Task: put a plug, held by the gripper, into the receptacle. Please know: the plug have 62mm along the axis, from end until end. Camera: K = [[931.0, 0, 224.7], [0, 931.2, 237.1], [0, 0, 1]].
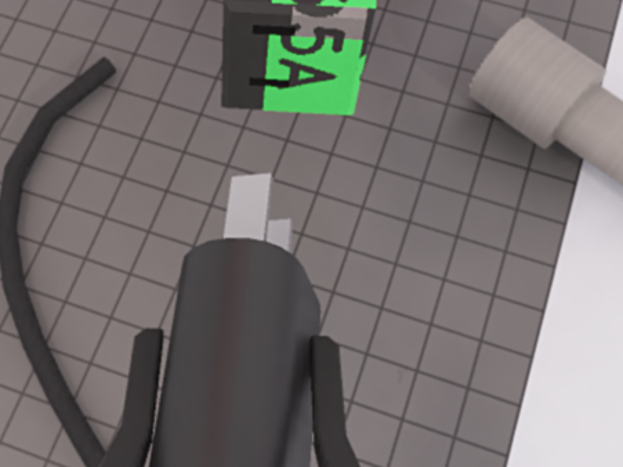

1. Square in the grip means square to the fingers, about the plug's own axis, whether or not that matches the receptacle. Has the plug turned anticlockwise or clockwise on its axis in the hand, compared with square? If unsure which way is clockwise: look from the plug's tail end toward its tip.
anticlockwise

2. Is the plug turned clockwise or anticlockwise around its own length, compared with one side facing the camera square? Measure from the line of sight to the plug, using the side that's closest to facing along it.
anticlockwise

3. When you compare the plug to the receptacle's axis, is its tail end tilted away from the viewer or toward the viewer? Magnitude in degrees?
1° toward

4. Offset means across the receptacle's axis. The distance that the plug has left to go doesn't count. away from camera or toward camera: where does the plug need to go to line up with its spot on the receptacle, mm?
toward camera, 8 mm

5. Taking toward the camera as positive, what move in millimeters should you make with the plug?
8 mm

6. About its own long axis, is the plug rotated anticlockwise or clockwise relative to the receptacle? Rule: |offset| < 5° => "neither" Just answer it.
anticlockwise

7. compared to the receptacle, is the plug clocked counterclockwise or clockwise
counterclockwise

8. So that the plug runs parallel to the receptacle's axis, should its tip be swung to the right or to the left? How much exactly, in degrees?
3° left

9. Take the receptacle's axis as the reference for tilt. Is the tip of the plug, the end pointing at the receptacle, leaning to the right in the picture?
Yes

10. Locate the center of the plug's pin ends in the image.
[263, 199]

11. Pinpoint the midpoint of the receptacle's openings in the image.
[271, 57]

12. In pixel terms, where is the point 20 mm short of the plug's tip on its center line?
[250, 308]

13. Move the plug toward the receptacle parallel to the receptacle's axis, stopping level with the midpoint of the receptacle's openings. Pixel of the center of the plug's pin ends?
[268, 90]

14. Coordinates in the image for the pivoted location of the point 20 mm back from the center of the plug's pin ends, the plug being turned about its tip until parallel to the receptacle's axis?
[258, 310]

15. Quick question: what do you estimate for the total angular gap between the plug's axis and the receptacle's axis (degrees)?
4
